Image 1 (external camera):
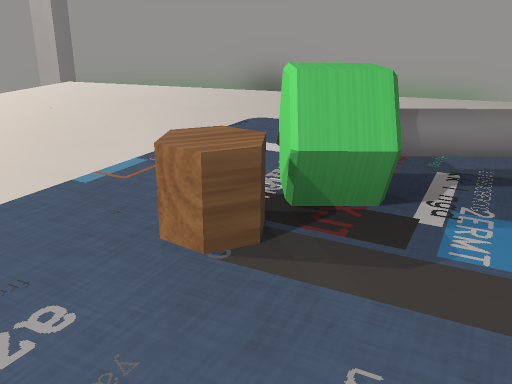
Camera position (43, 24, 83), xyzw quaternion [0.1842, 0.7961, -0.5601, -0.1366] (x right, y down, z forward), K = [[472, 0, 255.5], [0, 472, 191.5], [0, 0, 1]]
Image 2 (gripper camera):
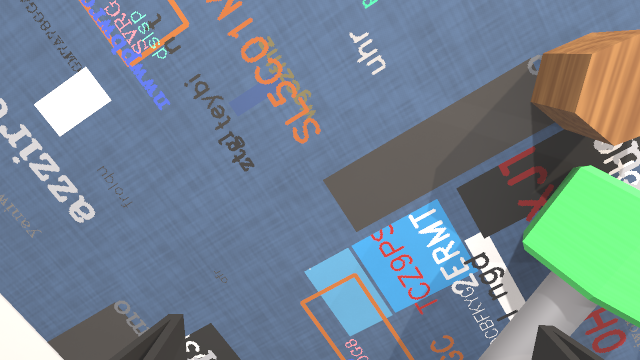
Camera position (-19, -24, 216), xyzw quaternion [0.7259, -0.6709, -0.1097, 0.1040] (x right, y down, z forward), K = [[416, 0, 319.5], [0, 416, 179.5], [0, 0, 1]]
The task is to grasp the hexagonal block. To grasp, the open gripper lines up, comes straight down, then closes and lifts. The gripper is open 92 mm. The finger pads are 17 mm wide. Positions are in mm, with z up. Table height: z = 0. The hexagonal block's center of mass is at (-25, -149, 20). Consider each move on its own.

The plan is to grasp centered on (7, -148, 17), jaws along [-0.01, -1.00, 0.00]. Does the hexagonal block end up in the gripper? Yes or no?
No

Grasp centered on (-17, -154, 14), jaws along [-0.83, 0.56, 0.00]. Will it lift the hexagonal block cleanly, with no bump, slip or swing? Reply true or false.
true

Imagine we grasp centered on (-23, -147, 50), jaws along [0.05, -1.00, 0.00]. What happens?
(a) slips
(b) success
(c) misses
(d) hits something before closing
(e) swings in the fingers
c

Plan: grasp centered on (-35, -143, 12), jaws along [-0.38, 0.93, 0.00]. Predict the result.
It's held firmly, and lifts cleanly.

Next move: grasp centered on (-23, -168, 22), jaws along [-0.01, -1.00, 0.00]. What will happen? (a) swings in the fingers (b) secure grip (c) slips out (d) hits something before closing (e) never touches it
b

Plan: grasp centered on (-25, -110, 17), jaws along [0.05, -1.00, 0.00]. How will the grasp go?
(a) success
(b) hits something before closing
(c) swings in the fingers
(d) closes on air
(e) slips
b

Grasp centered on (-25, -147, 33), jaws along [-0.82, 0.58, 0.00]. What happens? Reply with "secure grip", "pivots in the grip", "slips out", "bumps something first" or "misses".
secure grip

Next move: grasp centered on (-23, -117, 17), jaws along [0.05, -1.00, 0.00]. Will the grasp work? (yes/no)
no

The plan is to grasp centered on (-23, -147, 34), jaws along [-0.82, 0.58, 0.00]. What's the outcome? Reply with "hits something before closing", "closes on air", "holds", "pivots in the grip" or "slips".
holds

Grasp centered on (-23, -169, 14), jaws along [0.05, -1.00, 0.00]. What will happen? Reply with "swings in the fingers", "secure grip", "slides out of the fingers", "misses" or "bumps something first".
secure grip
